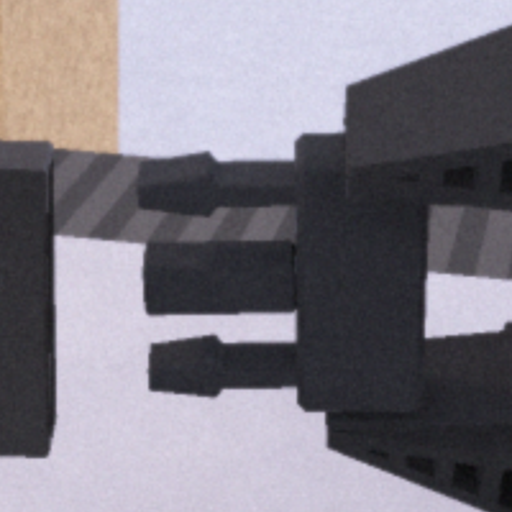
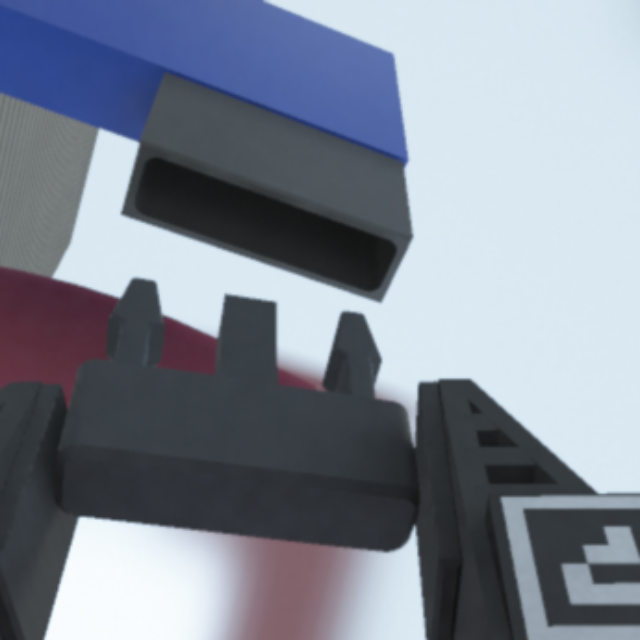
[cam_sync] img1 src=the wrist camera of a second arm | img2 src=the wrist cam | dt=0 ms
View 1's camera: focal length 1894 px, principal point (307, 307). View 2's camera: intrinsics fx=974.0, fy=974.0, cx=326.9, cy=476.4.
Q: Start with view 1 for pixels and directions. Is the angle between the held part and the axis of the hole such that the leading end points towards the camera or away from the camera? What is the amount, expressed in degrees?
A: Away, 2°
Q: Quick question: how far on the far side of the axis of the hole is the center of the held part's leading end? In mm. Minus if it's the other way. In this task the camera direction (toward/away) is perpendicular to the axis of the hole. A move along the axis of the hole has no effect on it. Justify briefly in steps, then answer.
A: View 1: leading end at (144, 278), hole at (51, 301)
View 2: leading end at (246, 318), hole at (267, 227)
Let g be the gap along the axis, d the offset away from view 1's camera, and s the offset downward in view 1
s ≈ -3.1 mm
In view 1 it looks 11.8 mm out along the axis: 1.0 g + 0.09 d = 11.8
In view 2 it looks 11.8 mm out along the axis: 0.46 g + 0.73 d - 0.51 s = 11.8
Solving: g = 11.2 mm, d = 7.0 mm
So: 7.0
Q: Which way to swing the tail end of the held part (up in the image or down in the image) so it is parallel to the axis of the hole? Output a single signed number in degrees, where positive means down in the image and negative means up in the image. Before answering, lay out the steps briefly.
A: Leading end at (144, 278)
30 mm back along its center line: (376, 274)
If it were straight, that would be at (376, 284)
The difference has a component of 9.3 px up in the image
At about 7.72 px/mm, that's 9.3 / 7.72 = 1.2 mm
Its tail end leans asin(1.2 / 30) = 2° that way, so its leading end points down in the image
So: 2
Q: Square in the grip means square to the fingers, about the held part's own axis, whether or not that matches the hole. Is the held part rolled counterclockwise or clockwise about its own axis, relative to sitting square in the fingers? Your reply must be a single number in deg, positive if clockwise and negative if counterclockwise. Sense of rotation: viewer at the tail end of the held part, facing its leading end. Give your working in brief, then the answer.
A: Across its leading end, its midline runs from (138, 173) to (150, 377)
Square in the fingers, that would run from (137, 188) to (151, 361)
So it's rolled about 13° clockwise
So: 13
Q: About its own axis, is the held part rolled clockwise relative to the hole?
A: No
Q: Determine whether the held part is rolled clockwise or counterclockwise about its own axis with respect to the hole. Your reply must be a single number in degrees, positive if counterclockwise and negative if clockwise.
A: 9
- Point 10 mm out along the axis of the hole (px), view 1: (132, 303)
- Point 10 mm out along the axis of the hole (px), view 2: (264, 264)
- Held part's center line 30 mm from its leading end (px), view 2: (242, 469)
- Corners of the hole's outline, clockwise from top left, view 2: (147, 153), (401, 244), (376, 295), (131, 211)
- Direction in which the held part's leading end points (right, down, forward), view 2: [-0.04, -0.67, 0.74]
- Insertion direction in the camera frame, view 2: [0.00, -0.66, 0.75]
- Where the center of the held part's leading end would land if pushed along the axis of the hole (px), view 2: (252, 275)
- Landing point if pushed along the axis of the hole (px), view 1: (57, 276)
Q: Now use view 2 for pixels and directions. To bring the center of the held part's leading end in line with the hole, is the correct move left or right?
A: Right
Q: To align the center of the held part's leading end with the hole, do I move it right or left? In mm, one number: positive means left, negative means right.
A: -1.4
